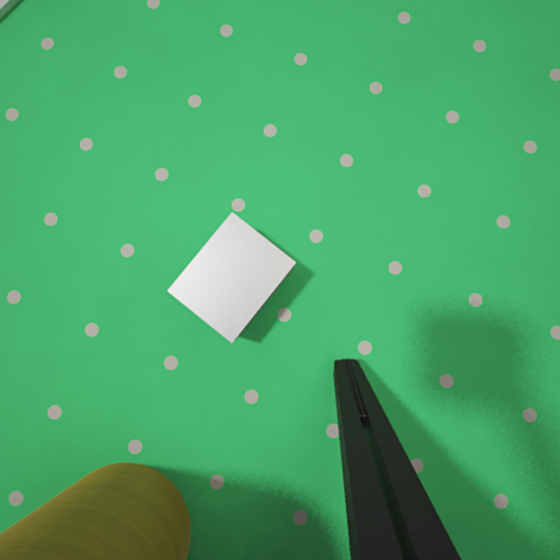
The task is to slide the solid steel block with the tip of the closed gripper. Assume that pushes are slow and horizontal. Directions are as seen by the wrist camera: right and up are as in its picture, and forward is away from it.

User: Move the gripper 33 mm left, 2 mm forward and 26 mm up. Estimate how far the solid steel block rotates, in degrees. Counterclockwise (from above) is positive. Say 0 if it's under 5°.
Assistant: 0

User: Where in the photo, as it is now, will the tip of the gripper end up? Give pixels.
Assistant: (257, 295)

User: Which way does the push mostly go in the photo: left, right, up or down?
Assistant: left
